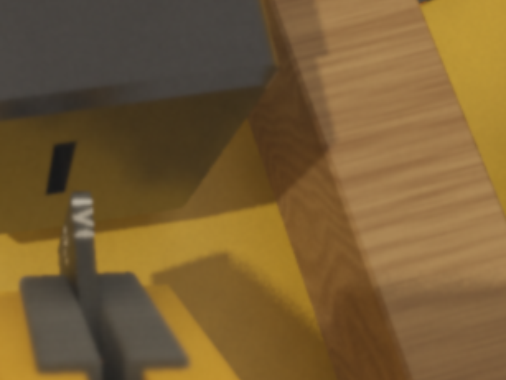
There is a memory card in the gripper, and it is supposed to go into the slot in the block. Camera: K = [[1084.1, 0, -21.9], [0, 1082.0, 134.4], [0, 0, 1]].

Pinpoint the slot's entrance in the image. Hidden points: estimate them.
x=59, y=170

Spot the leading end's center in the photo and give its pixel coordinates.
x=72, y=221

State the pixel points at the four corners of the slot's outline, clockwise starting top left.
x=53, y=144, x=77, y=140, x=65, y=192, x=45, y=195

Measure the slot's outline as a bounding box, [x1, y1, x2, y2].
[45, 140, 77, 195]

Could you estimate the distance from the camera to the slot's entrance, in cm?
13.9 cm

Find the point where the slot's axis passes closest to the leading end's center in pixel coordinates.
x=70, y=231

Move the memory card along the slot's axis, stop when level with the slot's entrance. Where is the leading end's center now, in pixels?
x=61, y=158

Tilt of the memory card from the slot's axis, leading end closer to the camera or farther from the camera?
farther

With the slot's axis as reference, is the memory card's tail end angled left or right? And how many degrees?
left, 5°

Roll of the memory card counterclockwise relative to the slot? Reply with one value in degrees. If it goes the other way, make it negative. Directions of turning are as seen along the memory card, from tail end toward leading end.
-1

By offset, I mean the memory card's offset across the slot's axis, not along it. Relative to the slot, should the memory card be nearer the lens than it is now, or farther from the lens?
Farther

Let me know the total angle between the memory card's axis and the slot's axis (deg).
7°
